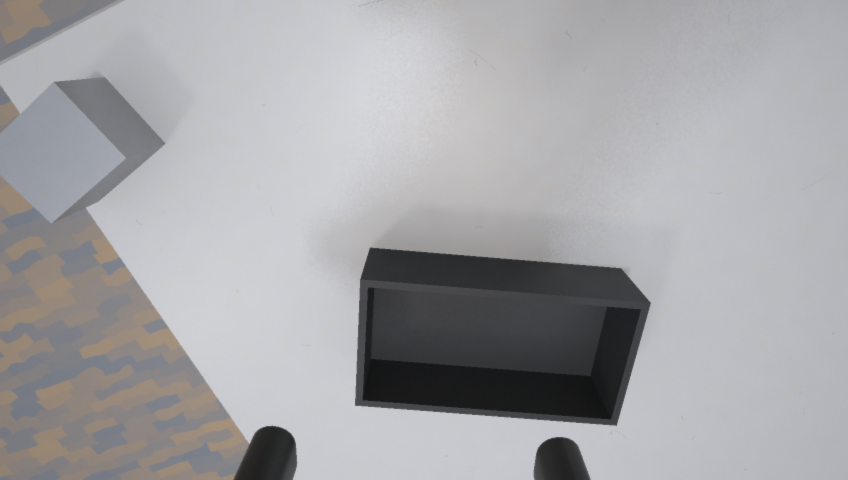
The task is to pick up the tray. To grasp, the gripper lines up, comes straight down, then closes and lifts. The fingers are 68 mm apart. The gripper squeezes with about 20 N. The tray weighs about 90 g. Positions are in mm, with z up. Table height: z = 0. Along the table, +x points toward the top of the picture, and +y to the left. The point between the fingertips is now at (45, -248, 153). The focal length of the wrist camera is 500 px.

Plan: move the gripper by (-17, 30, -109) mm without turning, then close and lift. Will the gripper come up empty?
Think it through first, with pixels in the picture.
Open fingertips: (295, 314) and (430, 319)
Their height above the table: 44 mm
Way in: clear.
Between the pads: nothing. They close 2 mm short of it.
Answer: Yes
